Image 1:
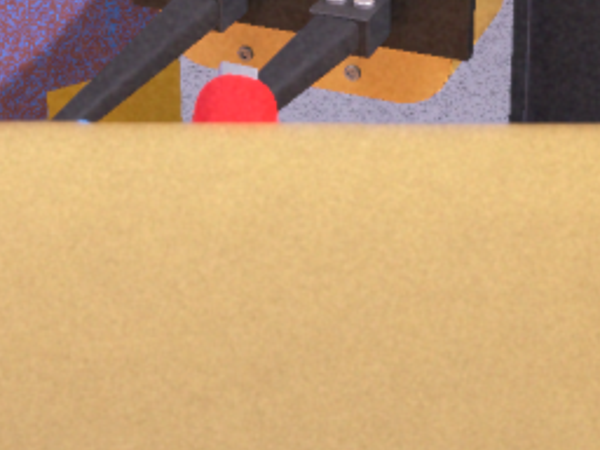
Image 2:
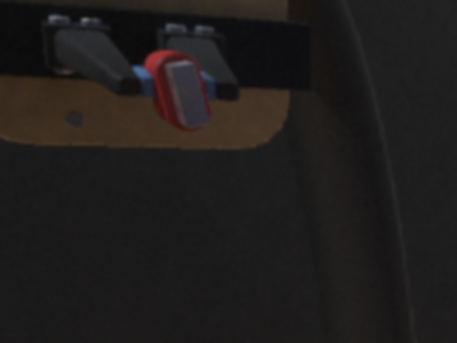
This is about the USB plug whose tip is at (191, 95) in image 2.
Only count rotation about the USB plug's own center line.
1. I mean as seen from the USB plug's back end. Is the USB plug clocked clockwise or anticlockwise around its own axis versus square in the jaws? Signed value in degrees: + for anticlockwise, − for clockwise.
-12

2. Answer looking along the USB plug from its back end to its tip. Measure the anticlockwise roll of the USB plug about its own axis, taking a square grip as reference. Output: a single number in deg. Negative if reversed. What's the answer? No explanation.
-12
